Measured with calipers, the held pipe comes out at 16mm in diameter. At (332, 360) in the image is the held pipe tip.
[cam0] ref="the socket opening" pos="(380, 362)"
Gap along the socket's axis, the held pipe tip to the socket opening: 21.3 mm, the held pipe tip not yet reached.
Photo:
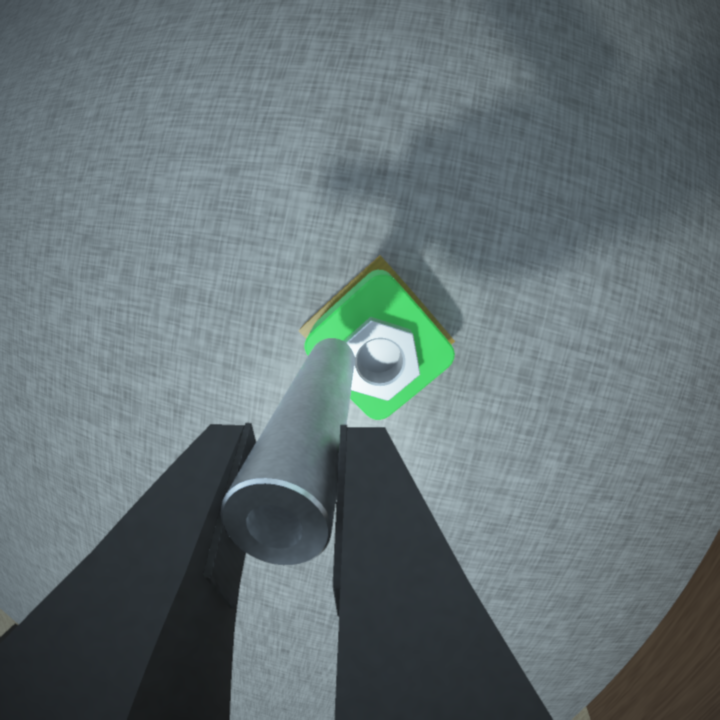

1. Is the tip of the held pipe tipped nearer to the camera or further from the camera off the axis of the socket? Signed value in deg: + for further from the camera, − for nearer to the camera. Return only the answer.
2

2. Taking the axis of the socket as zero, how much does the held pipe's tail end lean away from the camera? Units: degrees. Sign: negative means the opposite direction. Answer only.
-2

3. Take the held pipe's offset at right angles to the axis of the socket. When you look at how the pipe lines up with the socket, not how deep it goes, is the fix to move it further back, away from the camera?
Yes

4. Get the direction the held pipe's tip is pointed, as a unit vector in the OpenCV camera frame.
[0.03, -0.26, 0.97]

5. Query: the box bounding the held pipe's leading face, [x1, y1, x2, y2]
[309, 337, 355, 382]

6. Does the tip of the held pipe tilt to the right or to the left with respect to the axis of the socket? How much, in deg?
1 degree right

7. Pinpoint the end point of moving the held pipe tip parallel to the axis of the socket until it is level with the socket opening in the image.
(335, 344)

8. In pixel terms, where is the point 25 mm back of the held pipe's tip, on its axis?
(324, 382)
